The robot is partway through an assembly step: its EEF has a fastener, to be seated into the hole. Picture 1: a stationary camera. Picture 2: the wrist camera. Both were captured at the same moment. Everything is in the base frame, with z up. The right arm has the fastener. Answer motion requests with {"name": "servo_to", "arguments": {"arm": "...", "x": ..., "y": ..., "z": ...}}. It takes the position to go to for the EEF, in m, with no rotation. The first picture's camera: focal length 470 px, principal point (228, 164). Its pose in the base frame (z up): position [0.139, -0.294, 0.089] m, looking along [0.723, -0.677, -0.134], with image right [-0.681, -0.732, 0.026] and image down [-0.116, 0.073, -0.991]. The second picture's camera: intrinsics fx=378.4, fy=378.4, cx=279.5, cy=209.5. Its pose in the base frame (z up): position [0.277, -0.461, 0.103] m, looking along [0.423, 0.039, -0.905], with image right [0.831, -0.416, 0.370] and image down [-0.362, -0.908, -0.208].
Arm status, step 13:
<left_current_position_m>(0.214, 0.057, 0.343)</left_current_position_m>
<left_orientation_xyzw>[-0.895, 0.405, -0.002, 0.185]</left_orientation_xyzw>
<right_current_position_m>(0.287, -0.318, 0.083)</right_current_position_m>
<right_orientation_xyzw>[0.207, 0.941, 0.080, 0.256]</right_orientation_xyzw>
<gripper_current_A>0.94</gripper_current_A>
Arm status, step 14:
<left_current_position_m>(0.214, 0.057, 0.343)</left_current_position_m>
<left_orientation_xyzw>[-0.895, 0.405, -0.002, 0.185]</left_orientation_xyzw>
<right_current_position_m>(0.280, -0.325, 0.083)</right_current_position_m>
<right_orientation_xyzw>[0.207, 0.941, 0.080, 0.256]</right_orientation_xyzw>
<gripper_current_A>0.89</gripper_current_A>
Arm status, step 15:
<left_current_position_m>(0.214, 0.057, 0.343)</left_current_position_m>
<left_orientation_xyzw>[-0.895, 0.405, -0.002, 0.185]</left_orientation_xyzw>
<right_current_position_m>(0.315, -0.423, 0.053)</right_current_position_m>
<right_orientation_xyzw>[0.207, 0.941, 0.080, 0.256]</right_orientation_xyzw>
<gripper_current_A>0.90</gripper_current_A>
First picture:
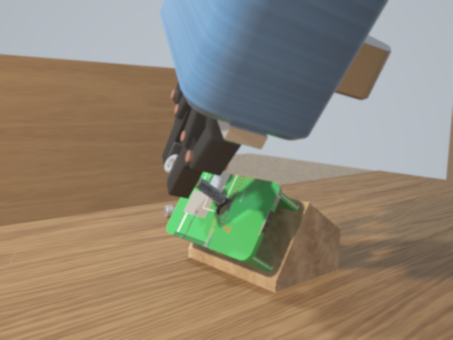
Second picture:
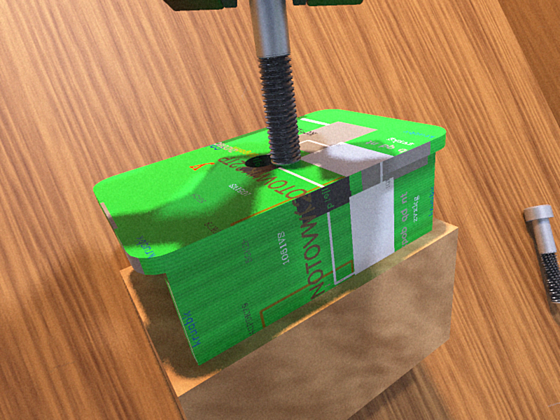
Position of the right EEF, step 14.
(0.280, -0.325, 0.083)
